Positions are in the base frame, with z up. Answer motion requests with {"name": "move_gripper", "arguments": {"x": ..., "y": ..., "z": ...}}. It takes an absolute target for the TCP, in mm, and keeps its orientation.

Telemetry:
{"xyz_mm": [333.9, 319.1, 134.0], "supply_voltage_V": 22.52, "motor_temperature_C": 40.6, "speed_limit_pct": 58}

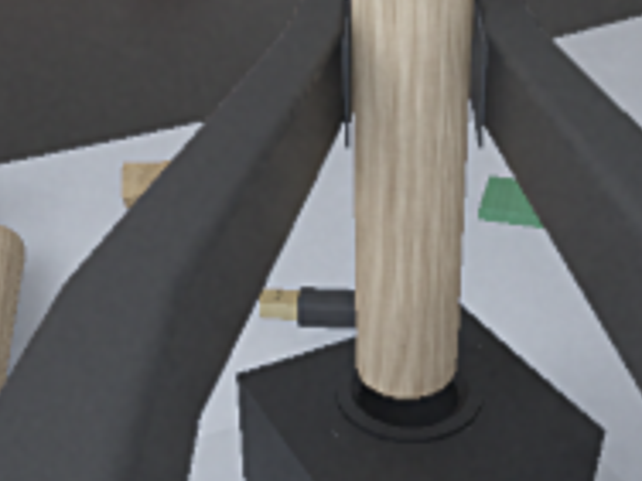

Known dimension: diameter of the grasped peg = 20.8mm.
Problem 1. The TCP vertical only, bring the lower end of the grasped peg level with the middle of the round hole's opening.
{"name": "move_gripper", "arguments": {"x": 333.9, "y": 319.1, "z": 126.9}}
